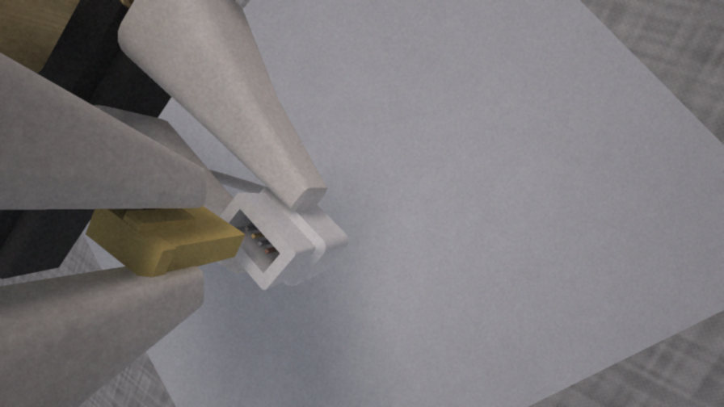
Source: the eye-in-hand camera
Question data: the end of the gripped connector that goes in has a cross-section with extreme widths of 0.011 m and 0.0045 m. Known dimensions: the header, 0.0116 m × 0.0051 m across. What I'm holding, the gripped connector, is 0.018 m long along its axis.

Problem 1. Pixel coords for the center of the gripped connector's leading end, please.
[218, 229]
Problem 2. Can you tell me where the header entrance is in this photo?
[251, 240]
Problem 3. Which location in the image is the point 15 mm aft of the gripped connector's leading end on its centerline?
[140, 239]
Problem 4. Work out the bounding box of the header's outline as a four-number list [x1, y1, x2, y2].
[224, 208, 280, 273]
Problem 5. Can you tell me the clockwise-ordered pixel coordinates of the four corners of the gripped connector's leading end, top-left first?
[200, 203], [246, 234], [236, 256], [191, 224]
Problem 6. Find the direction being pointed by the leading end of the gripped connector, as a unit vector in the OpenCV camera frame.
[0.30, -0.02, 0.95]
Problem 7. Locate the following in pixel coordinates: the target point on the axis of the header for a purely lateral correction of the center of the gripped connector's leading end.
[238, 242]
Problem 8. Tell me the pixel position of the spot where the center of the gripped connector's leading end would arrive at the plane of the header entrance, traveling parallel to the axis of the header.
[232, 227]
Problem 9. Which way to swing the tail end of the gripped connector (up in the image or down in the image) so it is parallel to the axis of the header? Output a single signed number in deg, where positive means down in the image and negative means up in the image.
-1.0
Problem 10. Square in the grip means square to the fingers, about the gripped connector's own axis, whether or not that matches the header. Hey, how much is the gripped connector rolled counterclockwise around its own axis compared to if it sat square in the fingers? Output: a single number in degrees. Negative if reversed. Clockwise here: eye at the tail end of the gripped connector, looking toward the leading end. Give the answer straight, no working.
-27.9
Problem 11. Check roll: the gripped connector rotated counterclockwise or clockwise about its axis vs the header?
Counterclockwise
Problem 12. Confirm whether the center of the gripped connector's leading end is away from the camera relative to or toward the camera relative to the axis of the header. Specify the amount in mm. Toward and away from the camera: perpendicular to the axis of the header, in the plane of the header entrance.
Away, 3.9 mm
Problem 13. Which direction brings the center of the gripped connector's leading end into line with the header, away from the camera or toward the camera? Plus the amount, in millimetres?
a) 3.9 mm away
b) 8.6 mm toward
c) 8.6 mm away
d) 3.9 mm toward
d
